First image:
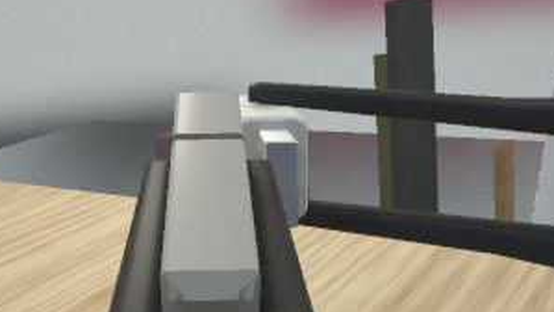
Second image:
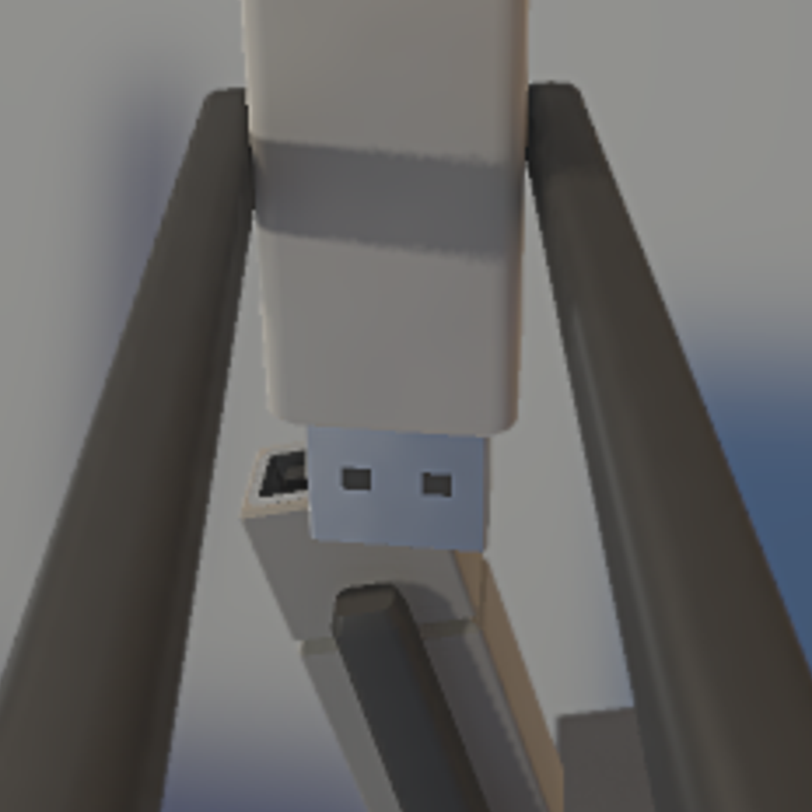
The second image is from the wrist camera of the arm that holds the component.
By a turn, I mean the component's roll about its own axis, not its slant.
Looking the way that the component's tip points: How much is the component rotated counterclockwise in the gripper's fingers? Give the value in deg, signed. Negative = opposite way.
-7.5
